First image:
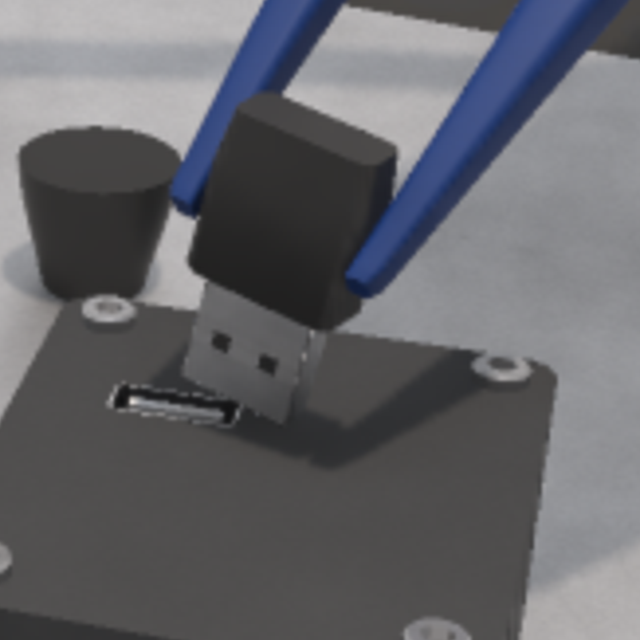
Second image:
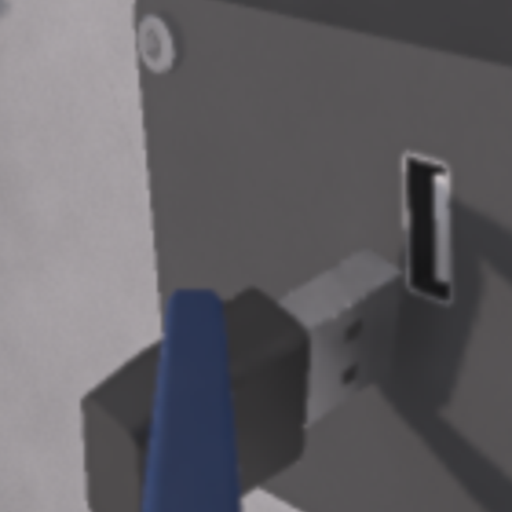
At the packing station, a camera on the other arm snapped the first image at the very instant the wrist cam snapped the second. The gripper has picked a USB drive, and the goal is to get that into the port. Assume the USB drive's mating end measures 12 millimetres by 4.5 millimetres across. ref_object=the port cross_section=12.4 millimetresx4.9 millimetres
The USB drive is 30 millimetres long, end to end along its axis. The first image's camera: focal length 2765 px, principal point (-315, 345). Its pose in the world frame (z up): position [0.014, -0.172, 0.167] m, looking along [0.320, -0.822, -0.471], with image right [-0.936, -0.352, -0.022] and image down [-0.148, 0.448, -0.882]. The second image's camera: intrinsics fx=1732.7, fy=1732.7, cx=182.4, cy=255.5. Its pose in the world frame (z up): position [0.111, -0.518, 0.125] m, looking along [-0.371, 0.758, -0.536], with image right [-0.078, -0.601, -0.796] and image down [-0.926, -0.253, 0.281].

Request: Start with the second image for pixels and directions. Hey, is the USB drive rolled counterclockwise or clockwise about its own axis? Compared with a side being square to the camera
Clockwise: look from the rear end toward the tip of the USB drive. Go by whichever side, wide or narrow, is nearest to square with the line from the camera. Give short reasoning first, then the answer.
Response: Across its tip, its midline runs from (362, 295) to (399, 322)
Square to the camera, that would run from (366, 287) to (394, 330)
So it's rolled about 35° counterclockwise
Answer: counterclockwise

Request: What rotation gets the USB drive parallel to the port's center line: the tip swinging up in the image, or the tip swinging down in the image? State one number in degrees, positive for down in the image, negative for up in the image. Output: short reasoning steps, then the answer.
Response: Tip at (380, 308)
20 mm back along its center line: (205, 418)
If it were straight, that would be at (198, 382)
The difference has a component of 36.6 px down in the image
At about 12.38 px/mm, that's 36.6 / 12.38 = 3.0 mm
Its rear end leans asin(3.0 / 20) = 9° that way, so its tip points up in the image
Answer: 9

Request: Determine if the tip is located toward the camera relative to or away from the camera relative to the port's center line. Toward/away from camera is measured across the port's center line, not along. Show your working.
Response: The second image: tip at (380, 308), port at (427, 229)
The first image: tip at (241, 394), port at (174, 405)
Let g be the gap along the axis, d the offset away from the second image's camera, and s the offset downward in the second image
s ≈ 4.9 mm
In the second image it looks 6.2 mm out along the axis: 0.76 g + 0.65 d - 0.01 s = 6.2
In the first image it looks 1.6 mm out along the axis: 0.87 g - 0.46 d + 0.17 s = 1.6
Solving: g = 3.7 mm, d = 5.3 mm
Answer: away

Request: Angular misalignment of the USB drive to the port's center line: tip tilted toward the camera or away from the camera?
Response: toward

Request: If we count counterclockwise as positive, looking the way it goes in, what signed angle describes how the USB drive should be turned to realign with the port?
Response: 19°

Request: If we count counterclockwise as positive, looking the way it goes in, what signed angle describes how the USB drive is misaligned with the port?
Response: -19°
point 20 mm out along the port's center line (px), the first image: (187, 227)
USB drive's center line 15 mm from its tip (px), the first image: (278, 263)
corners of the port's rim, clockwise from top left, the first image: (120, 384), (240, 403), (231, 426), (109, 407)
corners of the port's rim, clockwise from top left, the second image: (405, 154), (446, 166), (449, 303), (409, 288)
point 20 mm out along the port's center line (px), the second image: (246, 297)
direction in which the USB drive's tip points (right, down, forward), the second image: [0.77, -0.43, 0.48]
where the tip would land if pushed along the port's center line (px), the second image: (411, 296)
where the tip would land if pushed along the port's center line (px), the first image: (239, 426)
